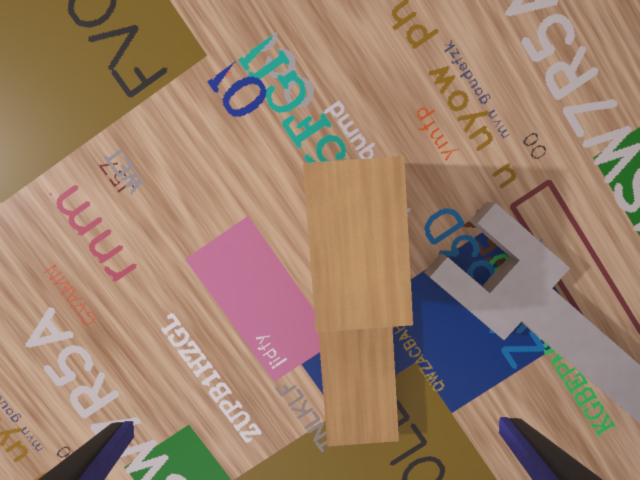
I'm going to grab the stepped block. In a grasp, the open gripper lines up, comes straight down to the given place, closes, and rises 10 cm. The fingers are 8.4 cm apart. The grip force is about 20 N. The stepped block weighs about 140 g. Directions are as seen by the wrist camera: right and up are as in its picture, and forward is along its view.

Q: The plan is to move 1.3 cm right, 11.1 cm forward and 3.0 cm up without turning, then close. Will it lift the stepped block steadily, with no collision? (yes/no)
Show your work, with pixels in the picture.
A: Open fingertips: (255, 268) and (437, 267)
Their height above the table: 4.1 cm
Way in: clear.
The fingers overlap it by 3.3 cm from their tips.
Width at the pads: 3.8 cm
Once gripped, the pads press on it head-on.
Weight: about 140 g
Center of mass: (353, 265), 0.1 cm horizontally from the middle of where it's gripped
The pads can hold that.
Answer: yes

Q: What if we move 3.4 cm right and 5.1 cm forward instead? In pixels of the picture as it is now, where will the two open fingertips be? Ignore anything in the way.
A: (295, 368) and (543, 366)

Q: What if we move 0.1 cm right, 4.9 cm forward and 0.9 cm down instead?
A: (194, 398) and (446, 395)

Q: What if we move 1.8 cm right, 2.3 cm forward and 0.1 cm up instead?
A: (232, 391) and (532, 388)
